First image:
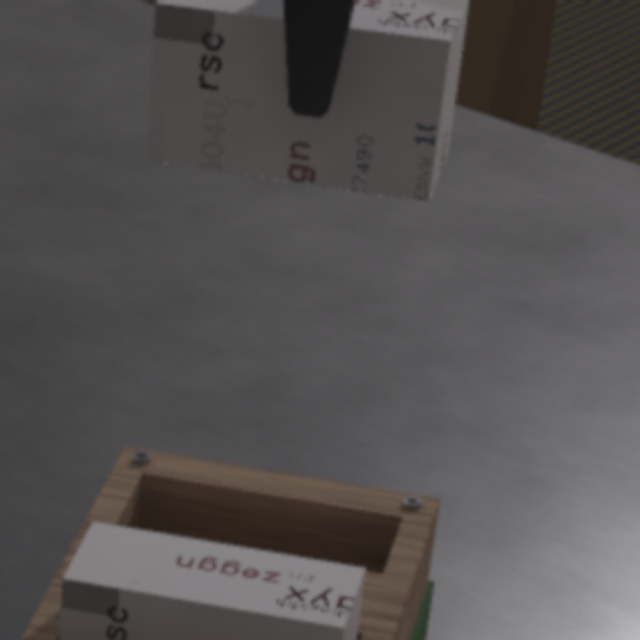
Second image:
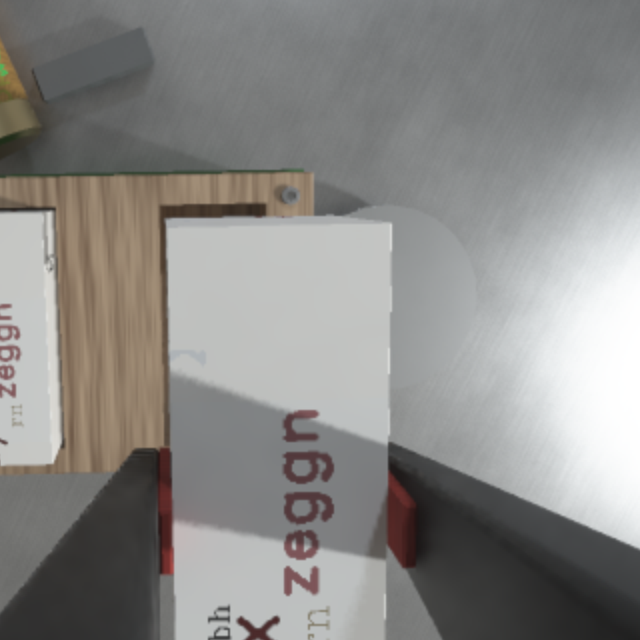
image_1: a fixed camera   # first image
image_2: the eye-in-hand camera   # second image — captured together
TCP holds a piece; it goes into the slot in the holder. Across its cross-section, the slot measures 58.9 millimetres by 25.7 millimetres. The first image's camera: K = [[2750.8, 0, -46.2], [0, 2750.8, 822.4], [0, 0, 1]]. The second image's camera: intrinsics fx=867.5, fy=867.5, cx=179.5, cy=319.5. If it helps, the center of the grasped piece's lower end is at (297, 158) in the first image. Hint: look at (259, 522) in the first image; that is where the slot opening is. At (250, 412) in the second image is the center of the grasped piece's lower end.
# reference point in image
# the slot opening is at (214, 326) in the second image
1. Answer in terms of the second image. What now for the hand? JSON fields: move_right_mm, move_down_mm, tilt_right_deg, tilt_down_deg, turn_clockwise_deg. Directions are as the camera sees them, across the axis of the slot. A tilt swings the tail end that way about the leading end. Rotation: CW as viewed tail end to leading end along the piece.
{"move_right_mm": -0.3, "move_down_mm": -0.1, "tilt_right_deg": 0, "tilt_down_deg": 0, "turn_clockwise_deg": 0}
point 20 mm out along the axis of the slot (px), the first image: (267, 441)
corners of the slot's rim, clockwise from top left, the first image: (142, 473), (403, 516), (383, 574), (114, 528)
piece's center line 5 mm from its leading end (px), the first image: (299, 134)
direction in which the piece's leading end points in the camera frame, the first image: [-0.02, 0.80, 0.59]
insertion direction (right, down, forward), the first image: [-0.02, 0.80, 0.59]
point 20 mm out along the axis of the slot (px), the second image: (220, 340)
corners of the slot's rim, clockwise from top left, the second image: (158, 204), (267, 202), (268, 443), (164, 446)
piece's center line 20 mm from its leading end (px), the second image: (266, 453)
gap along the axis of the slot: 84 mm
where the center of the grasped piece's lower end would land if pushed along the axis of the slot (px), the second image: (215, 327)
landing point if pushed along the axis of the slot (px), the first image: (260, 521)
